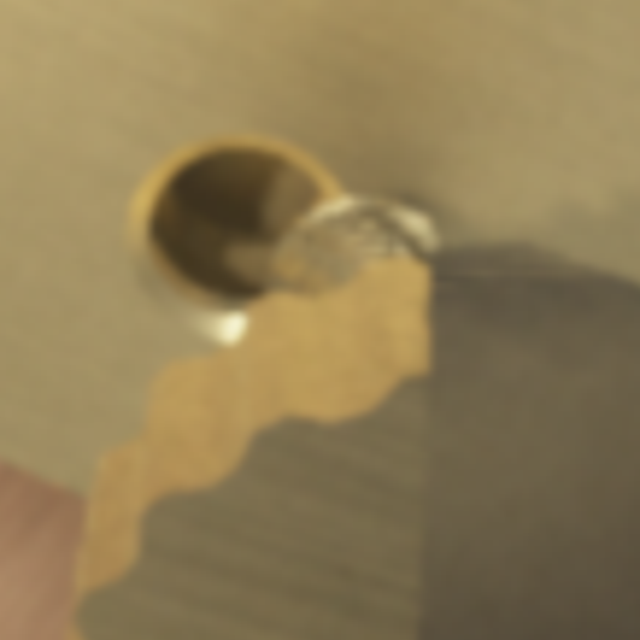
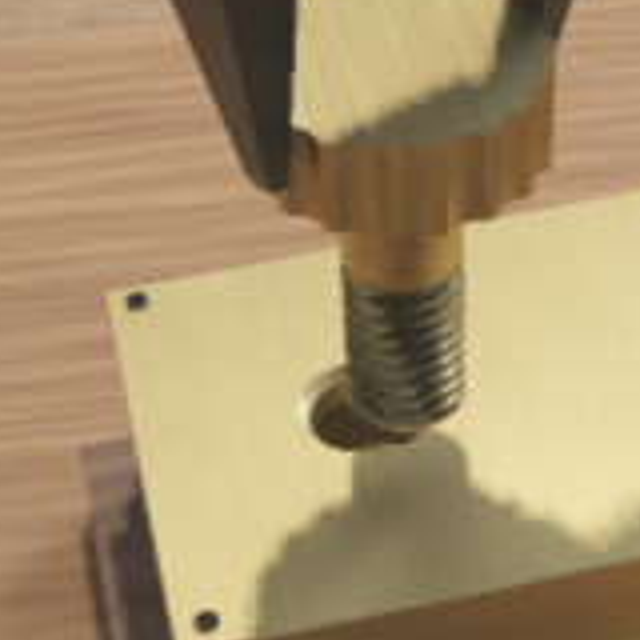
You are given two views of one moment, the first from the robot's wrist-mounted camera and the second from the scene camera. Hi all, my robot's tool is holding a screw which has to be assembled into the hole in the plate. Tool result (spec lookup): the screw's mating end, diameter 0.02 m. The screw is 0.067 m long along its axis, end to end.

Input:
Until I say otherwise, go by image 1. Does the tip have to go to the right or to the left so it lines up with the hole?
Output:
Left

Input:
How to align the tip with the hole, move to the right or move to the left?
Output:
Left

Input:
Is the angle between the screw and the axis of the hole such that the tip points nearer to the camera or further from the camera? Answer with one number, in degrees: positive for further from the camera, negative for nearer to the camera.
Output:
2.3

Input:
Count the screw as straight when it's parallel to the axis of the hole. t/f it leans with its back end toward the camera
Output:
true

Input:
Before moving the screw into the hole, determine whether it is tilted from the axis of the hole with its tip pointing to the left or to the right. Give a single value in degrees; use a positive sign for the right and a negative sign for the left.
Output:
-3.3

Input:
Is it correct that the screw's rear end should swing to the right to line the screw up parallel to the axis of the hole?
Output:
No
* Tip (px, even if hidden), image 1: (361,284)
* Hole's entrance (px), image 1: (240,241)
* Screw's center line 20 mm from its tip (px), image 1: (382,371)
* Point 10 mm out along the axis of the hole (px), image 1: (235,280)
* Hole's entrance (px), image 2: (368,404)
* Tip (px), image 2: (406,394)
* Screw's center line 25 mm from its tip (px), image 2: (403,274)
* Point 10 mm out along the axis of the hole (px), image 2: (362,358)
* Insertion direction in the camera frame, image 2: [0.05, 0.78, 0.63]
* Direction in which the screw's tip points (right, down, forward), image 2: [-0.02, 0.76, 0.64]
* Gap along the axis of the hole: 10.2 mm
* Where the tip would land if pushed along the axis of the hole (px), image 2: (412,441)
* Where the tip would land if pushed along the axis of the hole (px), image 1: (357,244)
